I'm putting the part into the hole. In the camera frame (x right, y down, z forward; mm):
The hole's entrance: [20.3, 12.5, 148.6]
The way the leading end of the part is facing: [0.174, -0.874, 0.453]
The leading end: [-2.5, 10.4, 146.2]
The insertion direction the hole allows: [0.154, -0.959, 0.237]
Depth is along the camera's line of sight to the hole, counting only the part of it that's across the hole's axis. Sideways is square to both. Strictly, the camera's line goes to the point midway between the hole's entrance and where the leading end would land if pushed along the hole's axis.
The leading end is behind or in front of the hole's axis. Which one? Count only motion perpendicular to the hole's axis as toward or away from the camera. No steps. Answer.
In front

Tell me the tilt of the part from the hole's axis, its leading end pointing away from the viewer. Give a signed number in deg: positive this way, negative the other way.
+13

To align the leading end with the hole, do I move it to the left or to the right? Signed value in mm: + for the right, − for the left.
+23
